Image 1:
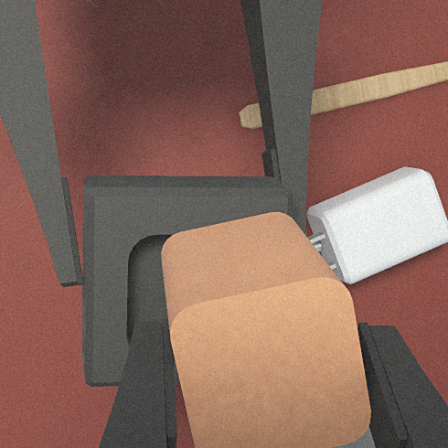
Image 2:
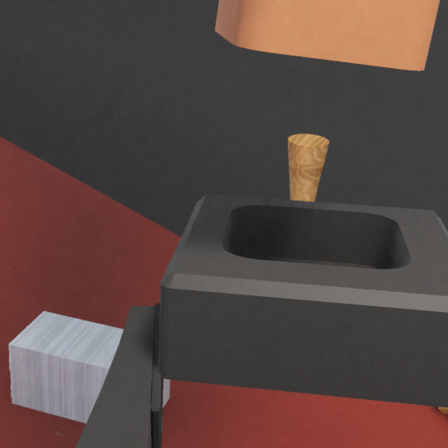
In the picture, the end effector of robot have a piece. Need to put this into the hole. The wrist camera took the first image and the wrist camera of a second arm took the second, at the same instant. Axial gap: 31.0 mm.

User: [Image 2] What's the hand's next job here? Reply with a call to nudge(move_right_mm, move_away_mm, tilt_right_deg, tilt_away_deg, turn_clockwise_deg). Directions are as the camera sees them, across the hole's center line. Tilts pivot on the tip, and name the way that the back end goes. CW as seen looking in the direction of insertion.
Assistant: nudge(2.6, 12.0, -6, 0, 14)
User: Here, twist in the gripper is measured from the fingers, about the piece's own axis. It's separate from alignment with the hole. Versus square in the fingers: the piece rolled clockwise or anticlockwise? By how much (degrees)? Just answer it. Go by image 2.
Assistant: 14 deg anticlockwise
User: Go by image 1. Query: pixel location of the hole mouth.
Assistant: (193, 298)
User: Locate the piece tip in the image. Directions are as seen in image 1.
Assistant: (238, 288)
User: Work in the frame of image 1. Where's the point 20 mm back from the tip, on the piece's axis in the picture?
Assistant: (252, 324)
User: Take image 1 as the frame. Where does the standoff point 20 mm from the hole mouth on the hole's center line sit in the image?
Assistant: (209, 329)
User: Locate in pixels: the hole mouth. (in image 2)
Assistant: (314, 233)
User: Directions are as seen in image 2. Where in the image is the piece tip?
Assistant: (312, 48)
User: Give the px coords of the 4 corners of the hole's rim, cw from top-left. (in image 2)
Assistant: (233, 202), (395, 214), (416, 272), (217, 256)
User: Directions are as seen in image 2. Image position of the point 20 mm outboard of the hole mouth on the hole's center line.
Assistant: (324, 113)
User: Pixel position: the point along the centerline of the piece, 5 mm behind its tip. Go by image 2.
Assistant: (319, 12)
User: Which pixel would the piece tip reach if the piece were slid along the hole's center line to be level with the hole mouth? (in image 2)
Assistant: (295, 256)
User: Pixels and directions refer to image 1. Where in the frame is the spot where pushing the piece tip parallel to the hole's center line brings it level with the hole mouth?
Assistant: (208, 246)
